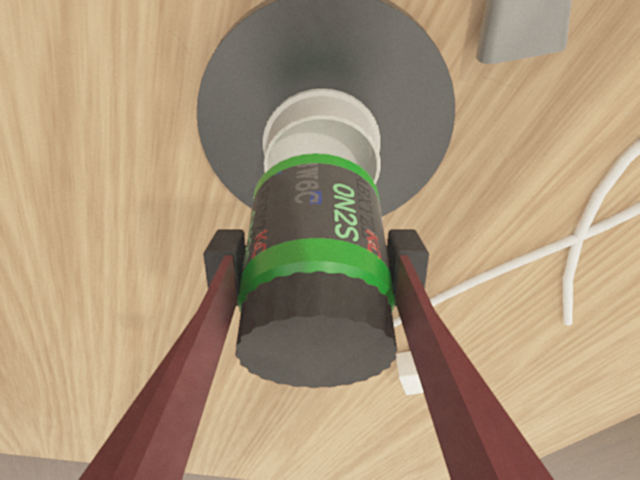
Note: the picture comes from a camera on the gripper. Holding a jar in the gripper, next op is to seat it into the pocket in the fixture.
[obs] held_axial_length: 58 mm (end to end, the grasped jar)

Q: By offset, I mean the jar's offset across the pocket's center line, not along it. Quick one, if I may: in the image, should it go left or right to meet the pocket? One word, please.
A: right
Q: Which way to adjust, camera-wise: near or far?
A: Far.
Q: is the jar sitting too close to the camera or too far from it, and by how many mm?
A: too close to the camera, 7.8 mm
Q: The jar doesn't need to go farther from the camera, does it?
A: Yes, it does.
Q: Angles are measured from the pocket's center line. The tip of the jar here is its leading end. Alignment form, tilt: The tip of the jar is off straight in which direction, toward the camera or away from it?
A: The tip is off straight by 5° toward the camera.
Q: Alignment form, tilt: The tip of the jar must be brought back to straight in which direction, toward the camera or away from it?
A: The tip must be brought back 5° away from the camera.
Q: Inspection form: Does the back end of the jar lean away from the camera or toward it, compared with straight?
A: The back end leans 5° away from the camera.
